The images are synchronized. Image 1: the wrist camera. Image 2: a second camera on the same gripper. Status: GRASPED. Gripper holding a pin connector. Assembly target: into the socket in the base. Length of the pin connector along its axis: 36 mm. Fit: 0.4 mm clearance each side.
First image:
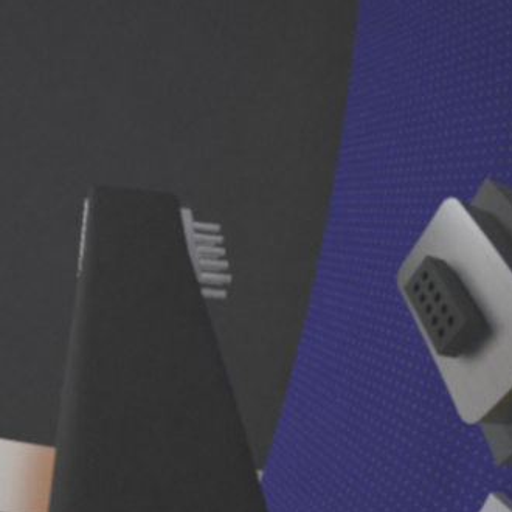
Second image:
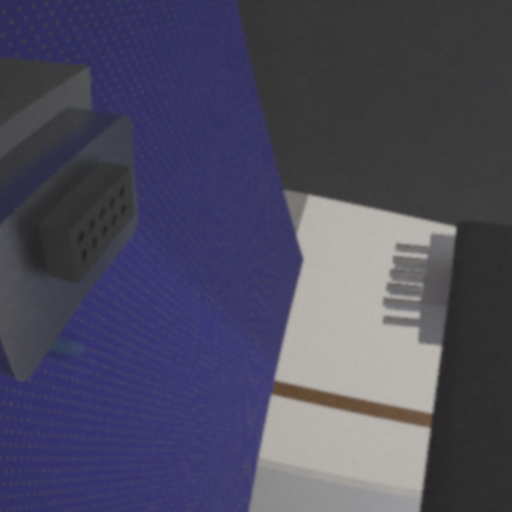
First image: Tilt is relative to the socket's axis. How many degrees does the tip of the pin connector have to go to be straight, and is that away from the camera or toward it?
5°, away from the camera
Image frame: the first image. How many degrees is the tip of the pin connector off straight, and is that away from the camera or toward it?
5°, toward the camera
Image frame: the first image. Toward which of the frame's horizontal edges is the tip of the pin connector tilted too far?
Toward the top edge
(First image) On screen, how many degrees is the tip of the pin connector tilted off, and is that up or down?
6°, up
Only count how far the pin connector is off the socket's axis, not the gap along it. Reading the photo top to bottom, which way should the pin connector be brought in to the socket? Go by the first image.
Toward the top
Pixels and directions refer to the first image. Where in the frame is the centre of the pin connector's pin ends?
x=221, y=260
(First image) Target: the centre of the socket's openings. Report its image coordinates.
x=432, y=303
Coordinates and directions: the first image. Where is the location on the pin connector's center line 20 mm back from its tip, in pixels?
x=144, y=252
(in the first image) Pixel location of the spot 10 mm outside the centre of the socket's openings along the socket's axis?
x=410, y=298
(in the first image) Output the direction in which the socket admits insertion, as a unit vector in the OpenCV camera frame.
[0.96, 0.20, 0.18]
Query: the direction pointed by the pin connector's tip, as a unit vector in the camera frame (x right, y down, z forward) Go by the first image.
[0.99, 0.10, 0.08]
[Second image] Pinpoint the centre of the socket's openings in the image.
x=104, y=222
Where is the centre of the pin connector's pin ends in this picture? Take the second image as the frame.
x=389, y=281
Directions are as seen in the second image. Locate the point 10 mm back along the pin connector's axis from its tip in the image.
x=433, y=286
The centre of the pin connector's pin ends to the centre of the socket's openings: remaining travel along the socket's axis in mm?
73 mm
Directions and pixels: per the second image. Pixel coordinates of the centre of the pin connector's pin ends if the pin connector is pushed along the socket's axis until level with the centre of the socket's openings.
x=102, y=219
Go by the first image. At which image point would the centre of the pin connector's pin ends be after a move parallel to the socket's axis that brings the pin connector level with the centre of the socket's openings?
x=431, y=306
